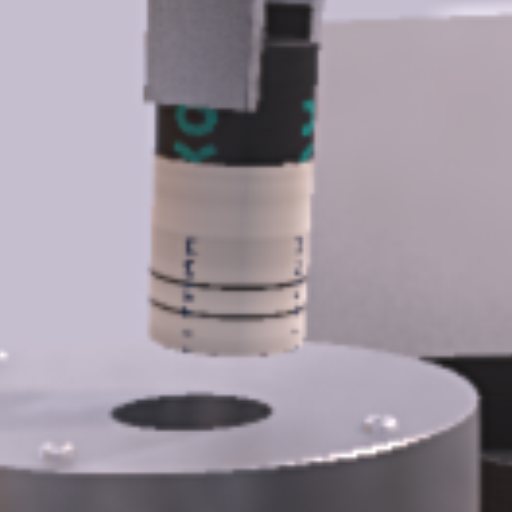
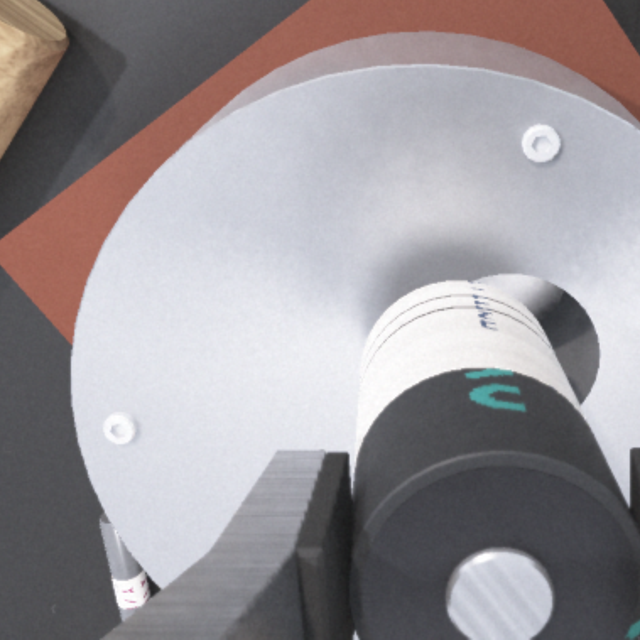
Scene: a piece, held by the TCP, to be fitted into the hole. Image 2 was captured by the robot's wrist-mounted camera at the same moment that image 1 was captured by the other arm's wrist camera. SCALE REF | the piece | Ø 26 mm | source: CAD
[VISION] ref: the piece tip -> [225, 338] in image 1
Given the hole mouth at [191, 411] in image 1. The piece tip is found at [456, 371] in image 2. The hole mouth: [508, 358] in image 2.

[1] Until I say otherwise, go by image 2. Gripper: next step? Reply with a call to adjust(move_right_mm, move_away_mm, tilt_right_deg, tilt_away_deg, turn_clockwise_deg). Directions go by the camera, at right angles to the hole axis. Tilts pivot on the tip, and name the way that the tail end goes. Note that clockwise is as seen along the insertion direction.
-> adjust(7.4, 4.3, -3, 5, 0)
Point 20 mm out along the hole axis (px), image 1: [188, 291]
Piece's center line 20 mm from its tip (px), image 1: [230, 221]
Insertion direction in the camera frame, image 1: [0.03, 0.99, 0.12]
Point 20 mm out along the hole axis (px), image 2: [520, 428]
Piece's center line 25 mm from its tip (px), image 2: [472, 456]
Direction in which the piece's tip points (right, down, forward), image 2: [0.03, -0.24, 0.97]
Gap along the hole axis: 10.9 mm
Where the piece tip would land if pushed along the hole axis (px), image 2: [454, 337]
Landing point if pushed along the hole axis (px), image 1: [226, 402]
